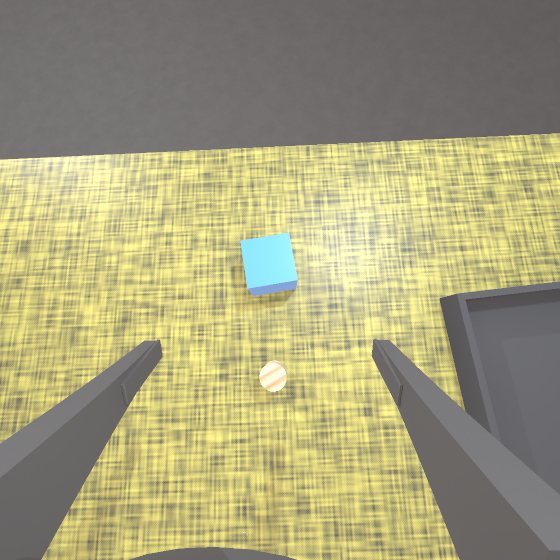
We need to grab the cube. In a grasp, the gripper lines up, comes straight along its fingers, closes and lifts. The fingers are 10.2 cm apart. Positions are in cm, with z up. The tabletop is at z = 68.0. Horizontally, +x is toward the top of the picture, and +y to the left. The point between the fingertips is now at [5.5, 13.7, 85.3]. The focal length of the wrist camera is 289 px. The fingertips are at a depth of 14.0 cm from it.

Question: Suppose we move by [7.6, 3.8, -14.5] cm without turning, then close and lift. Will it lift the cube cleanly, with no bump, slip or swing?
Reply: No

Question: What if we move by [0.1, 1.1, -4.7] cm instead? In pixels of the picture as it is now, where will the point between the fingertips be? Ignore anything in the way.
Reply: [255, 343]

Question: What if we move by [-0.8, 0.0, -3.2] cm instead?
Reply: [269, 359]

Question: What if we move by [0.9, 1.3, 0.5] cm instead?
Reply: [237, 327]

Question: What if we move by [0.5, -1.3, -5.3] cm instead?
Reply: [291, 338]

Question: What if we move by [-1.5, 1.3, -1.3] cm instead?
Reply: [243, 377]

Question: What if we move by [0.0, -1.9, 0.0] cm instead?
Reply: [306, 347]

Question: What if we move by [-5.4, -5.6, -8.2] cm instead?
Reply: [350, 421]

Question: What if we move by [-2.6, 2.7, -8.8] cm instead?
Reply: [238, 379]
